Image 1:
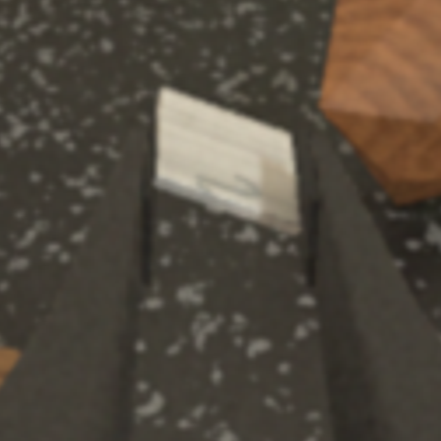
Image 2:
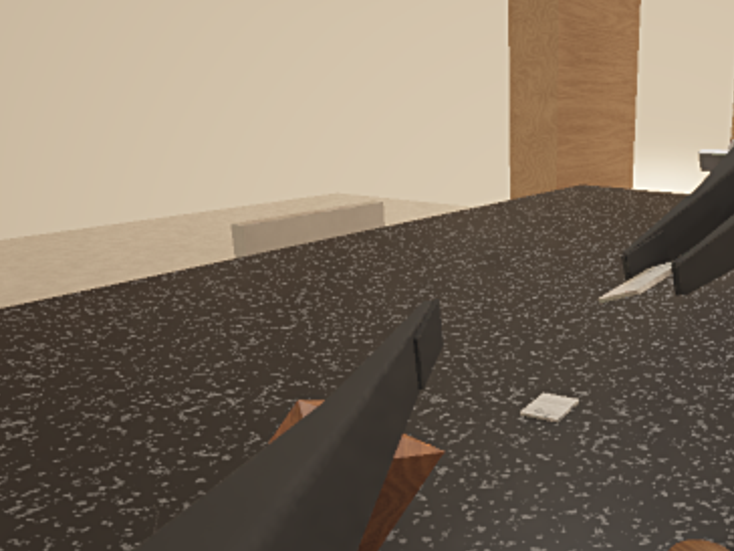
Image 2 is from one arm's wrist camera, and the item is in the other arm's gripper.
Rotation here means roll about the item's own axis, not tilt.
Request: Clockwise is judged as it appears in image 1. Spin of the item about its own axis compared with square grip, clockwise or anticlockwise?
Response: clockwise
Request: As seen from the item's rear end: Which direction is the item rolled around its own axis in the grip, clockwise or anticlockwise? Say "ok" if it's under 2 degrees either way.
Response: clockwise
